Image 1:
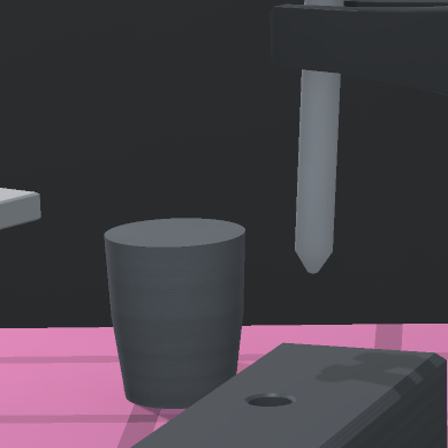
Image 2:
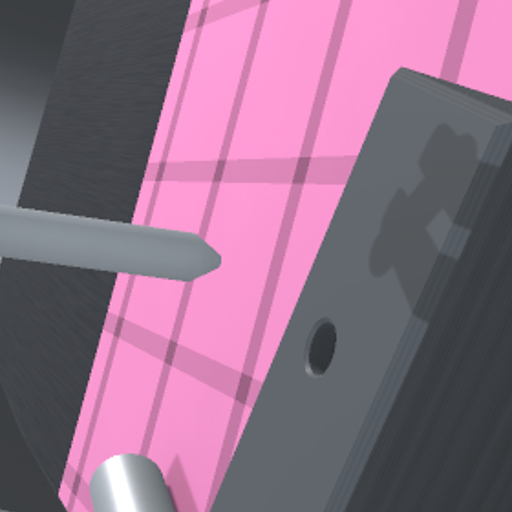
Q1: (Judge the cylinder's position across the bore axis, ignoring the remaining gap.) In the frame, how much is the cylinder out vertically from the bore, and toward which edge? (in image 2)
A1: 7 mm, toward the top edge

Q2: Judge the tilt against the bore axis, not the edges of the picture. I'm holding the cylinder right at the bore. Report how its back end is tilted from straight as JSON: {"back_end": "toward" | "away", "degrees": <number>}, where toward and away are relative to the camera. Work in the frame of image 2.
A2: {"back_end": "toward", "degrees": 4}

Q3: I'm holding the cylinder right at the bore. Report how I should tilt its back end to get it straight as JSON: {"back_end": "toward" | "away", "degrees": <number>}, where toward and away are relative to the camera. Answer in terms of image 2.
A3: {"back_end": "away", "degrees": 4}

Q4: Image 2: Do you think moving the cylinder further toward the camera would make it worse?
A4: Yes

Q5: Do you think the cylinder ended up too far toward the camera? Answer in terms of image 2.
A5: Yes

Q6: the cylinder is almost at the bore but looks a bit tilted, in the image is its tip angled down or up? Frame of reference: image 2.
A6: its tip is angled up.

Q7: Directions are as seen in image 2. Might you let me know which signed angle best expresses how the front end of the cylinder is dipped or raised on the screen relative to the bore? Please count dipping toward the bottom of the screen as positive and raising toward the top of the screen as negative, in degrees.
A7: -7°
